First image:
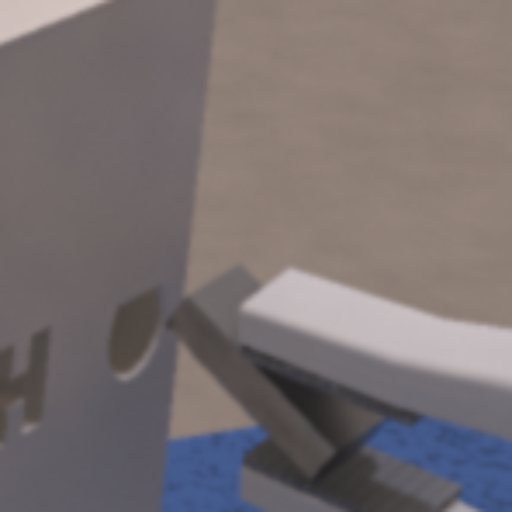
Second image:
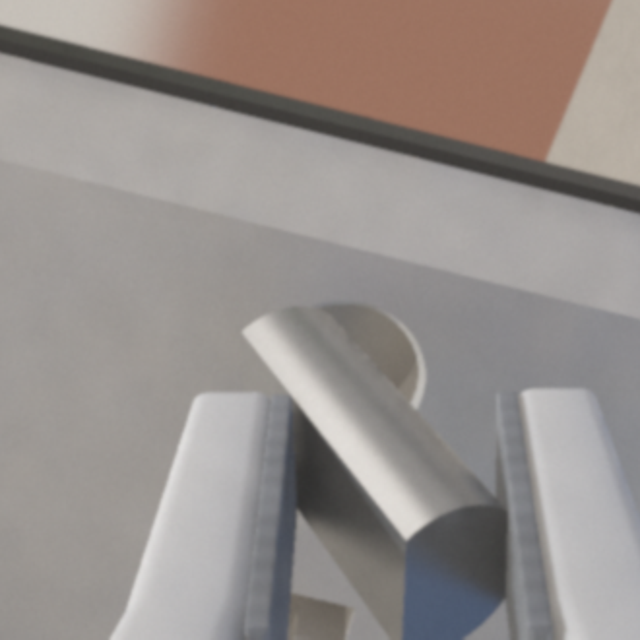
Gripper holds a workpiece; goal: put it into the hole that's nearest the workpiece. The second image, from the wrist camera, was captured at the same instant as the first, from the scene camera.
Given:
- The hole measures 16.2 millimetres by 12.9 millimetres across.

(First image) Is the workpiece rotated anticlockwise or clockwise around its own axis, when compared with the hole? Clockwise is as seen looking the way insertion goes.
anticlockwise
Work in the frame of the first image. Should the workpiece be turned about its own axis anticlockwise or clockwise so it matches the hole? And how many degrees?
15 degrees clockwise
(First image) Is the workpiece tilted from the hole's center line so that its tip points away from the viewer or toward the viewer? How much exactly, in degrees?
12 degrees toward
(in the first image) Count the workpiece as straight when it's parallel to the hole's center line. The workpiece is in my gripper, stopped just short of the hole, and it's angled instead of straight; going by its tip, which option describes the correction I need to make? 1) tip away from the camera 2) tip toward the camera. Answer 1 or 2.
1
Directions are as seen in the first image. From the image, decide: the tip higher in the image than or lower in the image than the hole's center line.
higher
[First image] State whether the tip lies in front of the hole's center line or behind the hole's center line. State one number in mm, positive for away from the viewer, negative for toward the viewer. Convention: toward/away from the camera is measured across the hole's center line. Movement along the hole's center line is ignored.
0.0
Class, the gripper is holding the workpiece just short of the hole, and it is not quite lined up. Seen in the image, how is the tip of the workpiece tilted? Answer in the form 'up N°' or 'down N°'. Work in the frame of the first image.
up 30°
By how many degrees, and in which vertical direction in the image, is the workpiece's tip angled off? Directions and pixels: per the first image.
30° up
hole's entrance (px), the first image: (137, 326)
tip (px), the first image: (203, 294)
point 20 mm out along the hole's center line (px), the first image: (251, 361)
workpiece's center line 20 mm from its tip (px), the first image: (292, 388)
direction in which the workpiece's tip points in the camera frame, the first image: [-0.60, -0.70, 0.38]
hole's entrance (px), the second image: (344, 375)
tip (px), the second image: (281, 371)
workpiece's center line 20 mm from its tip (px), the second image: (375, 489)
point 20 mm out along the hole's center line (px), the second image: (336, 469)
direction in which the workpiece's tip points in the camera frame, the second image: [-0.47, -0.37, 0.80]
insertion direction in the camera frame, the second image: [0.04, -0.24, 0.97]
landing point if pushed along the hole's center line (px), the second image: (288, 334)
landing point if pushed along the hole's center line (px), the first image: (151, 279)
